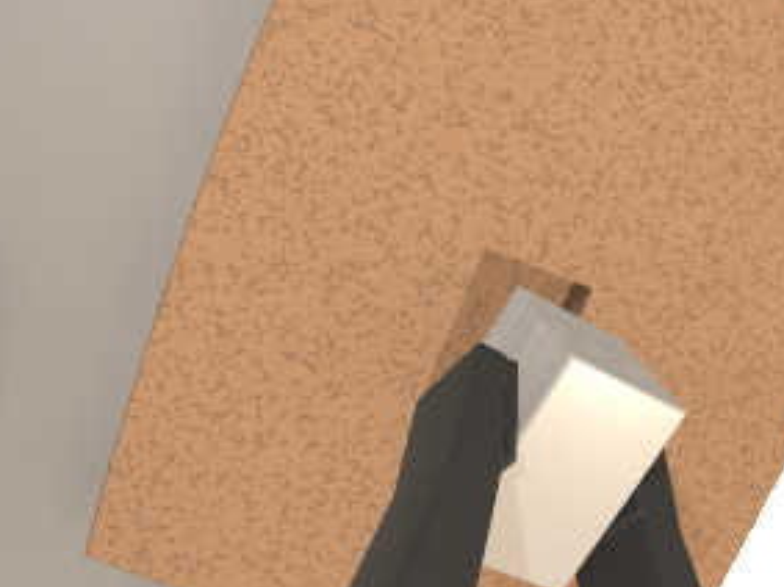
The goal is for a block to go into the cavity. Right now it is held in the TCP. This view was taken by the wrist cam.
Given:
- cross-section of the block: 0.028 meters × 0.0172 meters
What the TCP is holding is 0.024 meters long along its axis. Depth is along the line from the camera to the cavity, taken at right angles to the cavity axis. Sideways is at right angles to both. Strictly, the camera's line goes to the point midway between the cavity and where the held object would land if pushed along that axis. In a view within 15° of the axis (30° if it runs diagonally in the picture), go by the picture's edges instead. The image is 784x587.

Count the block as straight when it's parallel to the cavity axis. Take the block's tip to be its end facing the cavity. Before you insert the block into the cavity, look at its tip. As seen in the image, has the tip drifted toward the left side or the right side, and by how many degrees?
The left side, 3.4 degrees
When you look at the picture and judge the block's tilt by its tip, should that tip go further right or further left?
The tip should go further right.
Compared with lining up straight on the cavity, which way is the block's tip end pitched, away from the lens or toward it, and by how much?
Toward the lens, 6.7°
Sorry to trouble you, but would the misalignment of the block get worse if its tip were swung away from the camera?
No
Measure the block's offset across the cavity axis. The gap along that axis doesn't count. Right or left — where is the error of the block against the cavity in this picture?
Left
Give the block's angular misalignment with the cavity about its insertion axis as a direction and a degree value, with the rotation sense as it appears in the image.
clockwise 8.0 deg
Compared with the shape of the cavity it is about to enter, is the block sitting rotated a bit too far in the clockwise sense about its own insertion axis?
Yes
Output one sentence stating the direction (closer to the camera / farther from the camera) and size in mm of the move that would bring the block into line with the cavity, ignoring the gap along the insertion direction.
Move it 0.9 mm closer to the camera.
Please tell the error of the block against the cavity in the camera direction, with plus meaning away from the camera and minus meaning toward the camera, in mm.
+0.9 mm
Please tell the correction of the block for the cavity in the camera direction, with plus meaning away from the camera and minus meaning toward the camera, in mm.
-0.9 mm
